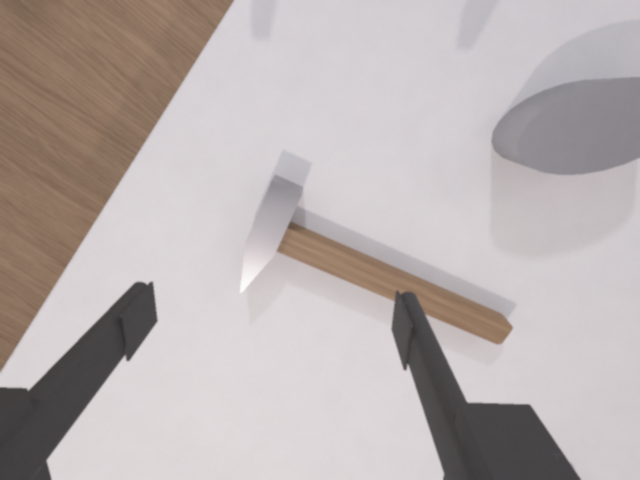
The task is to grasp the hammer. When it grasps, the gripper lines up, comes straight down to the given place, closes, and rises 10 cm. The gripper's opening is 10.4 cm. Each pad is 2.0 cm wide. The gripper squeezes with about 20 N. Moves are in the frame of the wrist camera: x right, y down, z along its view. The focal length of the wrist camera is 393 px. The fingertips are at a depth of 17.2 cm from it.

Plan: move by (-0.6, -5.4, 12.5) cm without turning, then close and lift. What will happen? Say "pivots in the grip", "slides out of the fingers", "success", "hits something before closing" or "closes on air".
success
